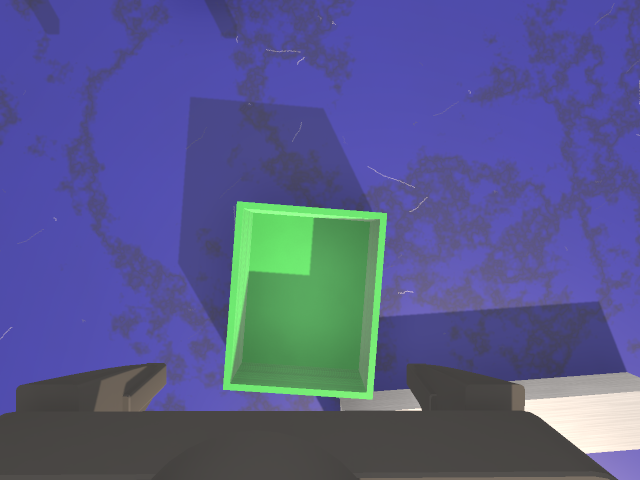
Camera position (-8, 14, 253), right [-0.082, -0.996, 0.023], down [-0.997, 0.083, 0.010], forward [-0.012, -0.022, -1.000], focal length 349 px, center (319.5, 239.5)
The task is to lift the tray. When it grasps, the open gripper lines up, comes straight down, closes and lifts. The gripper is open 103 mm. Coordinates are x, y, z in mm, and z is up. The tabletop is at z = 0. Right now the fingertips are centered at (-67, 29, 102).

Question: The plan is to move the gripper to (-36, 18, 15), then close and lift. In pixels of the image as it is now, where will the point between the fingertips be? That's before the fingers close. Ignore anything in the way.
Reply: (309, 277)

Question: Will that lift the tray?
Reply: Yes

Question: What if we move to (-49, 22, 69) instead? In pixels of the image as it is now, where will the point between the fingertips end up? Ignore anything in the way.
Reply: (303, 314)
